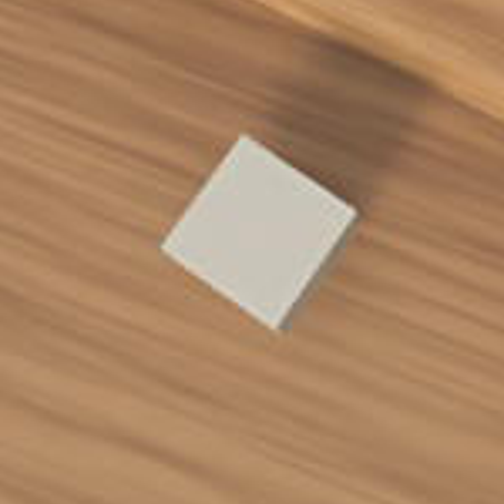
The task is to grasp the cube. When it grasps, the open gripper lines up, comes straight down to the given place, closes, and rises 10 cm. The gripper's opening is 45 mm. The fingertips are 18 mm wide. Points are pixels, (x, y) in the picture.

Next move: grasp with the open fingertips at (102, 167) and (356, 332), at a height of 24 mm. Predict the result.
The fingers miss it, and close on air.
